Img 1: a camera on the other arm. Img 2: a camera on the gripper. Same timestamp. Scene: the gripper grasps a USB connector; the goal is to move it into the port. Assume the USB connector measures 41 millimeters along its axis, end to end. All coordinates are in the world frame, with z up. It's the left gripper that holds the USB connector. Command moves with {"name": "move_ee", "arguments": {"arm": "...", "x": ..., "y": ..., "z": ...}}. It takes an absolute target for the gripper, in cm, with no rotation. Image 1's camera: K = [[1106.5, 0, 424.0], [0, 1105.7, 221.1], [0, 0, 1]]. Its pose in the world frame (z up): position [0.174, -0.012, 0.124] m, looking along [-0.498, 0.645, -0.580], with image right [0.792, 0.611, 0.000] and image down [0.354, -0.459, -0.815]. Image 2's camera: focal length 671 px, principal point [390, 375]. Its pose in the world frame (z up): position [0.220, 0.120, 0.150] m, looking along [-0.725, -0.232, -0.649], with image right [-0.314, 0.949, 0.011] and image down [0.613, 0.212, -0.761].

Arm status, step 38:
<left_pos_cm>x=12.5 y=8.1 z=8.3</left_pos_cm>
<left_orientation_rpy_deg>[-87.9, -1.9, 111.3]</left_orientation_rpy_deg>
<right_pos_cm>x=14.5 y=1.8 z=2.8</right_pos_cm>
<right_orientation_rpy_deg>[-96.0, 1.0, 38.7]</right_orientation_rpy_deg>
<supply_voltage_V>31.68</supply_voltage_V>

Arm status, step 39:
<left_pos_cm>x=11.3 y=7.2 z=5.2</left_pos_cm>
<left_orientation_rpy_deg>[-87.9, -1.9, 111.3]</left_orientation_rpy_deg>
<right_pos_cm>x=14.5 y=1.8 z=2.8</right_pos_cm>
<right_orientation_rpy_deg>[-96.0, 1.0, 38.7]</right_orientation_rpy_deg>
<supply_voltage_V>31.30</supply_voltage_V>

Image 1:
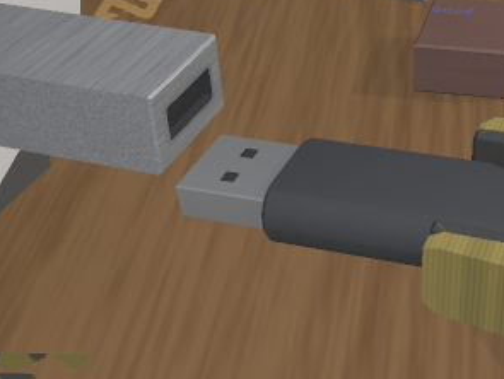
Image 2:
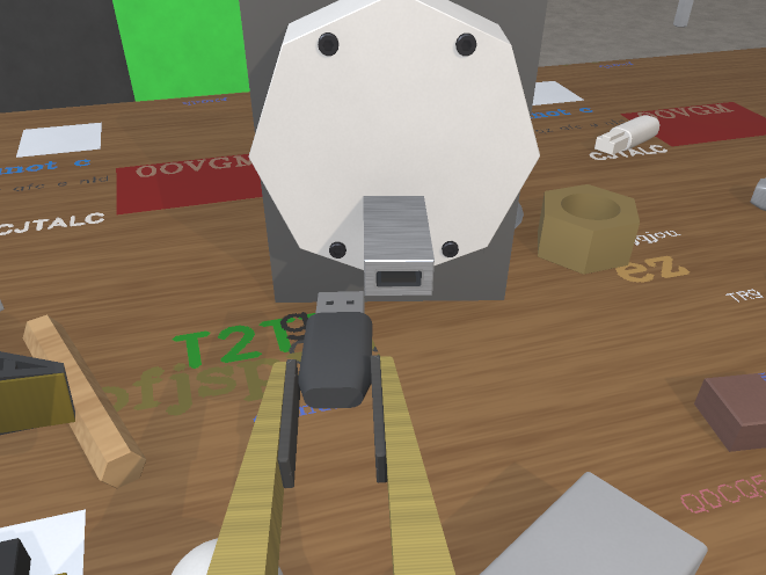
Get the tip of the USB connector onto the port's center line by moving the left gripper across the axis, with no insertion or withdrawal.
{"name": "move_ee", "arguments": {"arm": "left", "x": 10.8, "y": 8.7, "z": 5.2}}
